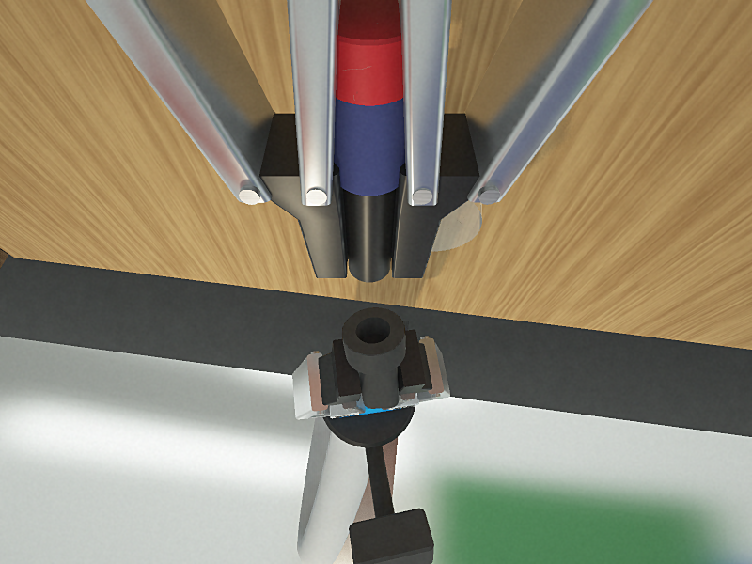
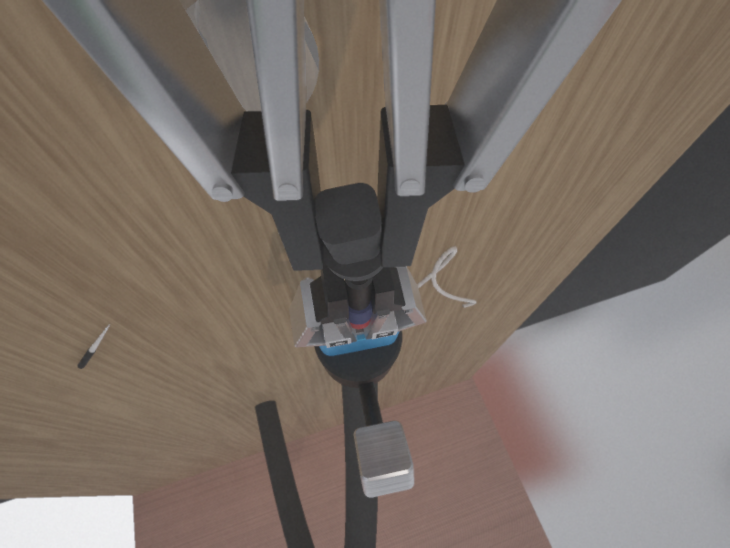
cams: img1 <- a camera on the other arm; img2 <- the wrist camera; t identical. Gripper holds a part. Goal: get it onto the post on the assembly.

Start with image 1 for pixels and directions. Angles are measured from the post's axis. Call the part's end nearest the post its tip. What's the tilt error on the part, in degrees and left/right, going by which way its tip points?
5.0° left
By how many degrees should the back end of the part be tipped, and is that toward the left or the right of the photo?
5.0°, toward the left.
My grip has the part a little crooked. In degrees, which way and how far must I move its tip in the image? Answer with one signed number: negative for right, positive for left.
-5.0°
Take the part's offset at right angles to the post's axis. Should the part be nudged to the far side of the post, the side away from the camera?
Yes
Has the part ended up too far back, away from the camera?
No
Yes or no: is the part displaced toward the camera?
Yes
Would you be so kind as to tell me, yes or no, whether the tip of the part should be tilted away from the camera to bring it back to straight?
No
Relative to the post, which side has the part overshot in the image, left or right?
Right
